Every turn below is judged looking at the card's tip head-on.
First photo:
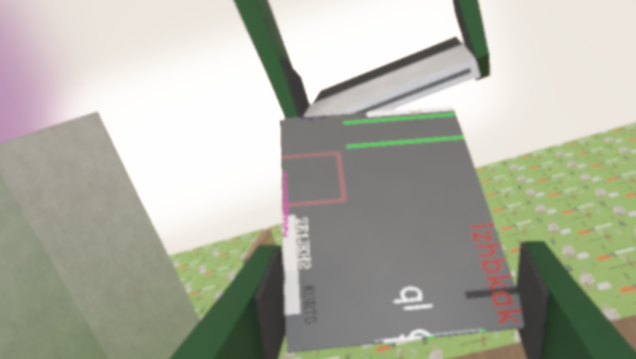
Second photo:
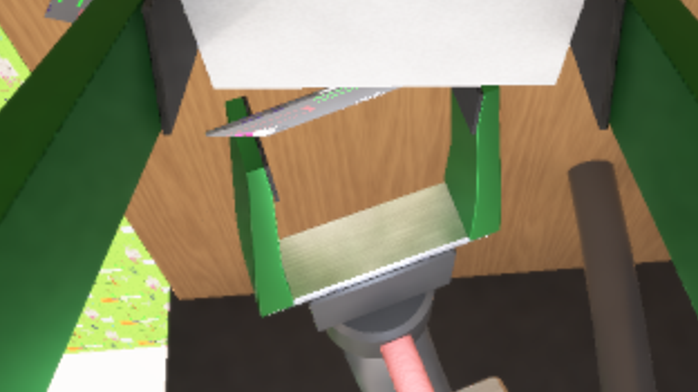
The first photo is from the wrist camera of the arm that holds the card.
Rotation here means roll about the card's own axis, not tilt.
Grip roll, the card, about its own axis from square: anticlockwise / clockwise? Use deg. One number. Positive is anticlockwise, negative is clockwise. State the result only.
2

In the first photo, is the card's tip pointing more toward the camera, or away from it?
away

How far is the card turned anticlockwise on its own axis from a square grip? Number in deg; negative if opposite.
2
